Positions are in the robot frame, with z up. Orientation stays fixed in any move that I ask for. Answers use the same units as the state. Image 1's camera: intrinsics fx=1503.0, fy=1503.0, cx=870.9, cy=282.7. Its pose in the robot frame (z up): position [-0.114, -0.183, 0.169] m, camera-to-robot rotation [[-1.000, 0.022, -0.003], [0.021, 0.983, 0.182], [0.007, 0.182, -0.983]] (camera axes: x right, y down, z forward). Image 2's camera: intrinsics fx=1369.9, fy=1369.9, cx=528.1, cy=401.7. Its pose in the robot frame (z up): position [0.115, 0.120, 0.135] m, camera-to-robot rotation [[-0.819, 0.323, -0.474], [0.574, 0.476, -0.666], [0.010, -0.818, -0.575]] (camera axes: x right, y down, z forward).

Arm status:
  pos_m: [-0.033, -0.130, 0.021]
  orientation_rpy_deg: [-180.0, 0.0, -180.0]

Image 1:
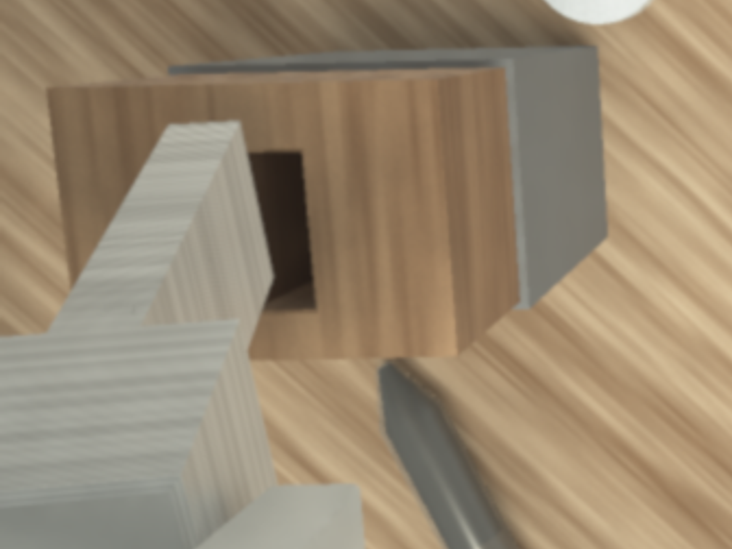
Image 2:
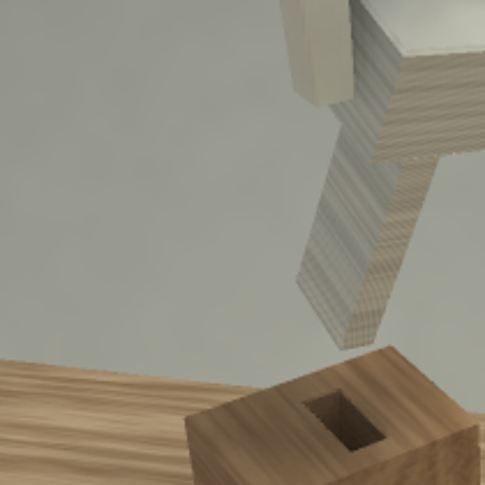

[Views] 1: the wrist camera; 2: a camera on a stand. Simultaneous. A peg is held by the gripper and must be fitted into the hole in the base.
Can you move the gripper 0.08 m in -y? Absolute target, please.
[-0.033, -0.210, 0.021]

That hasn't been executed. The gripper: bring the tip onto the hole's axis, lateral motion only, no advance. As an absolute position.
[-0.030, -0.121, 0.021]

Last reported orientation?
[-180.0, 0.0, -180.0]
